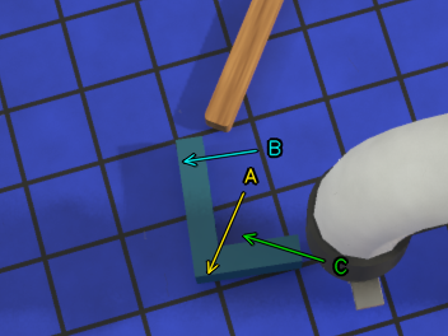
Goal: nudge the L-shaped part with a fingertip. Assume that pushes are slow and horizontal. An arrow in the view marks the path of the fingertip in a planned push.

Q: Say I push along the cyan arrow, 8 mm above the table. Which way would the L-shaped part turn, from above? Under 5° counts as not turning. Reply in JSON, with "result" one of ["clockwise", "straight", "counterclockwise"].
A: {"result": "counterclockwise"}
